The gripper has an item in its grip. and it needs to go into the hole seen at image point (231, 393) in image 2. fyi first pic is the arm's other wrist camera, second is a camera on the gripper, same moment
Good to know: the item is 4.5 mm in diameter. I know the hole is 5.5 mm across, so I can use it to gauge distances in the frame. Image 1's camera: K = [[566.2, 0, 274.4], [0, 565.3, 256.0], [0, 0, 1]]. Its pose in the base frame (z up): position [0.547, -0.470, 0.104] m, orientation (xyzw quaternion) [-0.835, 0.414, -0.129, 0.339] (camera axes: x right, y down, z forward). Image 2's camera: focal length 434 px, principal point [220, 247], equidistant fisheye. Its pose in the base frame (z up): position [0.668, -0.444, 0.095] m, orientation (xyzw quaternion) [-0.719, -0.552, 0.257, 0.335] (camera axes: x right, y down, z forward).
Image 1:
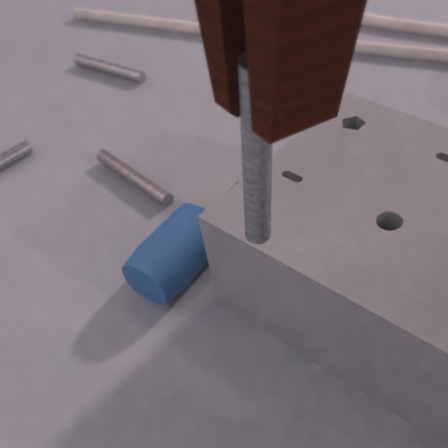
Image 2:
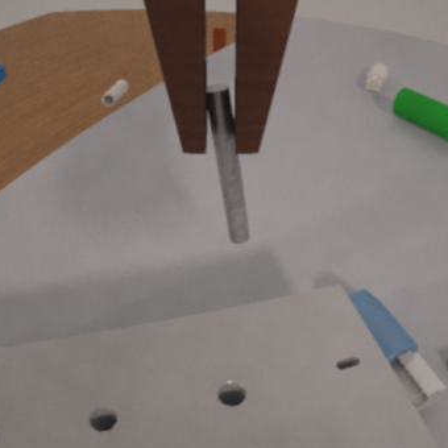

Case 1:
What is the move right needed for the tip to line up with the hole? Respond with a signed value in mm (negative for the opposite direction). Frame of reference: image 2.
0

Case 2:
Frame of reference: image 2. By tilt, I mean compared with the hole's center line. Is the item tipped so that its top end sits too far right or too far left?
left

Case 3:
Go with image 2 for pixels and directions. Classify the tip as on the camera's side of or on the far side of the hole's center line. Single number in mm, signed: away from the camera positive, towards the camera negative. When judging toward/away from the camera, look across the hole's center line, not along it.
31
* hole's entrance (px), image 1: [389, 220]
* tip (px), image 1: [257, 234]
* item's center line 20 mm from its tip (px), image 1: [256, 149]
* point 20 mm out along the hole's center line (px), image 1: [398, 142]
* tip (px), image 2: [239, 237]
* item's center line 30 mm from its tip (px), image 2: [220, 112]
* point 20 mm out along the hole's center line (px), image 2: [234, 331]
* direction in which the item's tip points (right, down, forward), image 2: [0.14, 0.76, 0.64]
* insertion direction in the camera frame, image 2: [0.00, 0.77, 0.64]
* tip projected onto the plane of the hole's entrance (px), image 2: [238, 284]
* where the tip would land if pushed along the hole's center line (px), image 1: [264, 287]

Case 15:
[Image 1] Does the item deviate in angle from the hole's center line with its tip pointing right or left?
left

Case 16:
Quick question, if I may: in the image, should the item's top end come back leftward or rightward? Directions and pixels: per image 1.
It should come back 5.2° leftward.
